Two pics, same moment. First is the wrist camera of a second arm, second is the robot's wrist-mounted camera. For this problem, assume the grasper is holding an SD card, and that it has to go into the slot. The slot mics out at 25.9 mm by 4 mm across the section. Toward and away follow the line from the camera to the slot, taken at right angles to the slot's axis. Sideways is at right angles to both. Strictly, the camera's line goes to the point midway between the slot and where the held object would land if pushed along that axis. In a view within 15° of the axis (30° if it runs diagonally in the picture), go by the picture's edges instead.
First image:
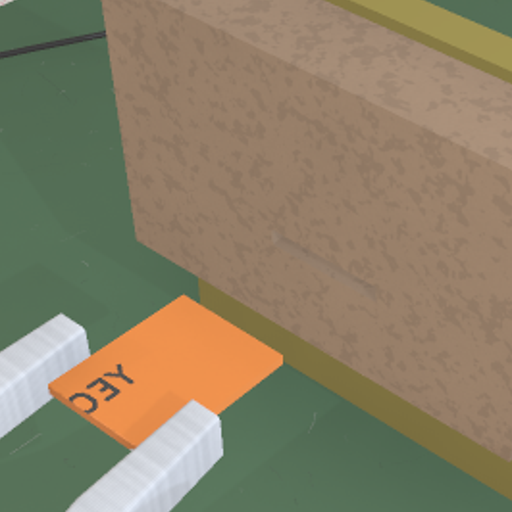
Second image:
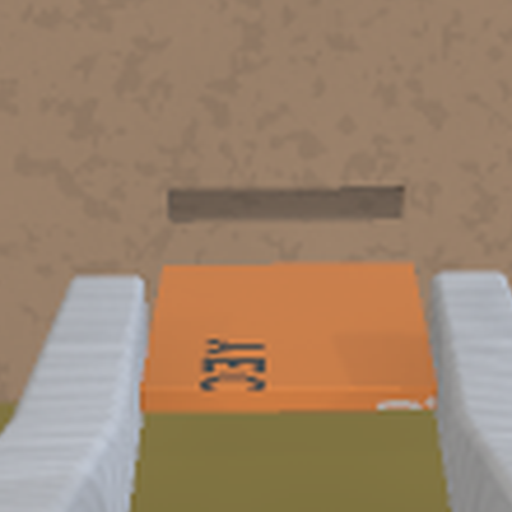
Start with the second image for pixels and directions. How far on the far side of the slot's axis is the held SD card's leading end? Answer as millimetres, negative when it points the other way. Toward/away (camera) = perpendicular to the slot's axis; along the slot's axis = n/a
-3.5
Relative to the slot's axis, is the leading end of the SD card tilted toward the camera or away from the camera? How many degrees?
Away, 6°
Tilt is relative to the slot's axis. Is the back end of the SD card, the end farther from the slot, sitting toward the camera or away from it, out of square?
Toward the camera
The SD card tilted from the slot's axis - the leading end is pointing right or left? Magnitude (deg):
0°
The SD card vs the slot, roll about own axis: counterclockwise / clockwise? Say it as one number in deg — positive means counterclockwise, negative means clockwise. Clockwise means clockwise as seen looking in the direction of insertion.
0
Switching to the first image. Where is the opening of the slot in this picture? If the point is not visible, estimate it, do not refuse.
[323, 265]
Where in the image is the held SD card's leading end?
[232, 328]
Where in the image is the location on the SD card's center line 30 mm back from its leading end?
[107, 417]
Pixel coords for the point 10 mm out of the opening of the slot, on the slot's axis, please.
[289, 293]
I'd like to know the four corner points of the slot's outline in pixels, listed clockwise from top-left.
[272, 229], [376, 287], [375, 302], [272, 244]
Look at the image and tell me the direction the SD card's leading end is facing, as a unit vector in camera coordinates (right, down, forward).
[0.59, -0.46, 0.66]
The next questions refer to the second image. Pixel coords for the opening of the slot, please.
[285, 204]
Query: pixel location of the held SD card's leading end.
[288, 273]
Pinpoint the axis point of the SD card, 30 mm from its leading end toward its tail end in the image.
[288, 391]
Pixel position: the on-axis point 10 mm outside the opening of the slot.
[286, 241]
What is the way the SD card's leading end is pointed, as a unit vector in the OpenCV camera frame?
[0.02, -0.12, 0.99]
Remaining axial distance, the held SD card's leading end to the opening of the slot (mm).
25.8 mm
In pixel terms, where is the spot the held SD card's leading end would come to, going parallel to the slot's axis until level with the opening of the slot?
[287, 175]
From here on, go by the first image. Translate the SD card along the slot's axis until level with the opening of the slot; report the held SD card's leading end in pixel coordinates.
[323, 252]
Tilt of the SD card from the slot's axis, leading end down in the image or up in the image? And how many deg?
Down, 3°
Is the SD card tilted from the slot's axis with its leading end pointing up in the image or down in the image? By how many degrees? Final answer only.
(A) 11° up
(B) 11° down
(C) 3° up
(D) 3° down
D
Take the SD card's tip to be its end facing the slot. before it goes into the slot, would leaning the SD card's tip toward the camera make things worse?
no
